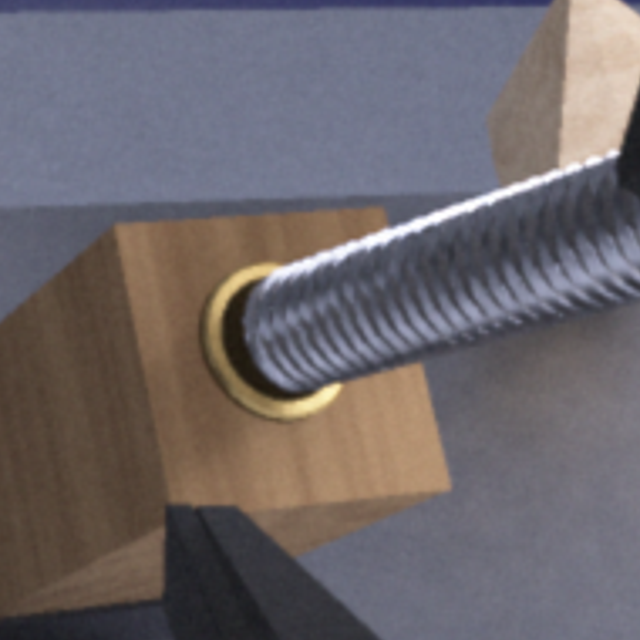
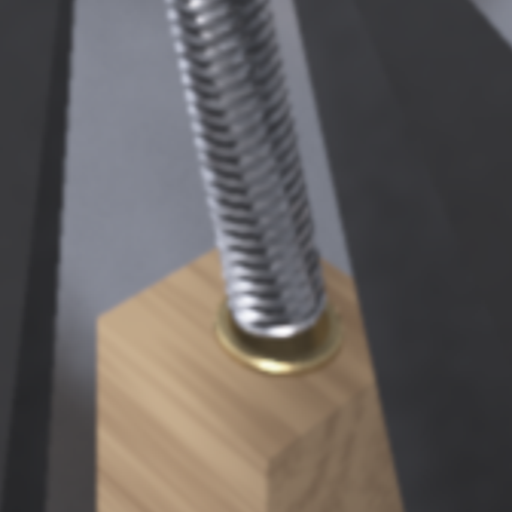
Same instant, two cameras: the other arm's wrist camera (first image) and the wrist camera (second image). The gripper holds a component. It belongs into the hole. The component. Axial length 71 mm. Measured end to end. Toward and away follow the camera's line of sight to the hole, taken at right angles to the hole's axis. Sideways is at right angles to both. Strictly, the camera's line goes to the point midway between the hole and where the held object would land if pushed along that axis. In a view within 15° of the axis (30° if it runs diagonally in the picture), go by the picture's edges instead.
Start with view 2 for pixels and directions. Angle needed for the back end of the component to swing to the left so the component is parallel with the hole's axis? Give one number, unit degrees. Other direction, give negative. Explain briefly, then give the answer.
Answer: Tip at (279, 303)
30 mm back along its center line: (235, 86)
If it were straight, that would be at (286, 79)
The difference has a component of 50.1 px to the left
At about 8.72 px/mm, that's 50.1 / 8.72 = 5.7 mm
Its back end leans asin(5.7 / 30) = 11° that way, so its tip points to the right
Answer: -11

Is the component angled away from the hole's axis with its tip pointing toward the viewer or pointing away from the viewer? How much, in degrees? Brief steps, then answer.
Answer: If it were straight, the component would be seen about 52° from end-on
It's seen about 50° from end-on
Its back end leans 52 - 50 = 2° toward the viewer, so its tip points away from the viewer
Answer: Away, 2°

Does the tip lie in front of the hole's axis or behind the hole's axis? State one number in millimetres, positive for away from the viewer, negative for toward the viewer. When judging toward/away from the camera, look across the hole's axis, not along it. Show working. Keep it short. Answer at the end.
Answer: View 2: tip at (279, 303), hole at (278, 320)
View 1: tip at (291, 332), hole at (280, 338)
Let g be the gap along the axis, d the offset away from view 2's camera, and s the offset to the right in view 2
s ≈ 0.0 mm
In view 2 it looks 1.8 mm out along the axis: 0.78 g + 0.63 d = 1.8
In view 1 it looks 1.2 mm out along the axis: 0.54 g - 0.8 d - 0.26 s = 1.2
Solving: g = 2.3 mm, d = 0.0 mm
Answer: 0.0
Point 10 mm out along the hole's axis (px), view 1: (331, 306)
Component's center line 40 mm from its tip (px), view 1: (606, 233)
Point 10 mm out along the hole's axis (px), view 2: (281, 247)
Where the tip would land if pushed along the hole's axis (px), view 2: (278, 319)
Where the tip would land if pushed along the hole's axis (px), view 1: (280, 338)

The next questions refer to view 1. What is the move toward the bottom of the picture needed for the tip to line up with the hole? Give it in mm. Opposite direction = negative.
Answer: 0.0
